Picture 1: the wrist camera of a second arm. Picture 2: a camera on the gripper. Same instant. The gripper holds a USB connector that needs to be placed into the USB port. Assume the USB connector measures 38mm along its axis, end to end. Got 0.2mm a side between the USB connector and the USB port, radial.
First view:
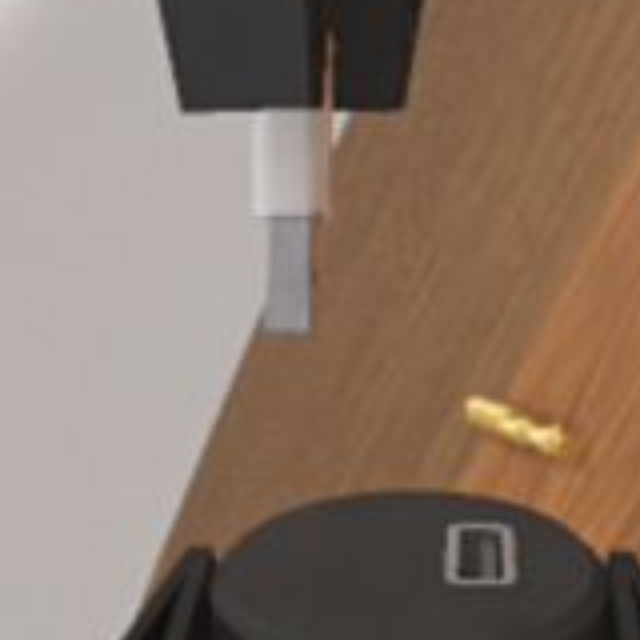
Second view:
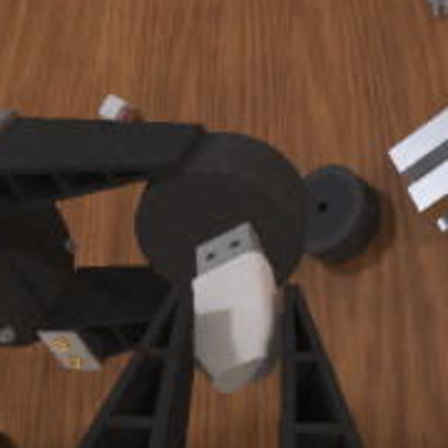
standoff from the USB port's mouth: 21.3 mm
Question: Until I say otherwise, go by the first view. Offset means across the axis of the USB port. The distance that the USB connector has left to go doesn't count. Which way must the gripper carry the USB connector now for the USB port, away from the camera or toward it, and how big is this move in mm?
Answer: Toward the camera, 11.8 mm.
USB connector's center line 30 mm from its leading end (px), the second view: (238, 341)
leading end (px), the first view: (292, 330)
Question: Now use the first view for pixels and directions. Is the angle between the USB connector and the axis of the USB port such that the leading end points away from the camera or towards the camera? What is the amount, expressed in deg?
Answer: towards, 13°
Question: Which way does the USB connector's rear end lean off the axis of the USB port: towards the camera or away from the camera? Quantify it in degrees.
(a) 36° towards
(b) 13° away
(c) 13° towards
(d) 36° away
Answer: b
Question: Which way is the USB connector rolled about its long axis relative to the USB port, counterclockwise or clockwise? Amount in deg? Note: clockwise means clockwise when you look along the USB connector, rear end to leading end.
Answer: counterclockwise, 4°
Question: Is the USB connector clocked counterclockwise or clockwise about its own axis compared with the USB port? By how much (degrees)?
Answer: counterclockwise, 4°
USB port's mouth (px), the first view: (480, 553)
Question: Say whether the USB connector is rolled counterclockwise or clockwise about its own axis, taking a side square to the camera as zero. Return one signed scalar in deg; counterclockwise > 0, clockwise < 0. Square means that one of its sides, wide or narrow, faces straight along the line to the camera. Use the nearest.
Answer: -4
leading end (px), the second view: (227, 242)
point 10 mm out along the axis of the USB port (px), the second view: (231, 289)
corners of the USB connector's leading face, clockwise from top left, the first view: (266, 332), (276, 328), (316, 328), (310, 332)
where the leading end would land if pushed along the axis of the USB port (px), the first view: (300, 512)
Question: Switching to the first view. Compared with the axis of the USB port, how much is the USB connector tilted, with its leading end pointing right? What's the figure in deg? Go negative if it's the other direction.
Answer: -1
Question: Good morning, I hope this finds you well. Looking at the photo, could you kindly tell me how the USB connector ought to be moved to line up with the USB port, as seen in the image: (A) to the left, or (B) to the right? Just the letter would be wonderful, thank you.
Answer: B
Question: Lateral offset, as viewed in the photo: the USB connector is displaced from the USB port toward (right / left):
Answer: Left
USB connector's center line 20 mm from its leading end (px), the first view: (294, 145)
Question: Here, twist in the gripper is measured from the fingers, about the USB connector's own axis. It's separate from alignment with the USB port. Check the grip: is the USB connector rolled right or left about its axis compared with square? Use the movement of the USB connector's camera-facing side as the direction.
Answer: right
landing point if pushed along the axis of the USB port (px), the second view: (240, 183)
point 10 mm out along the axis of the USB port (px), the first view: (481, 464)
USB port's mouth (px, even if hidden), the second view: (236, 262)
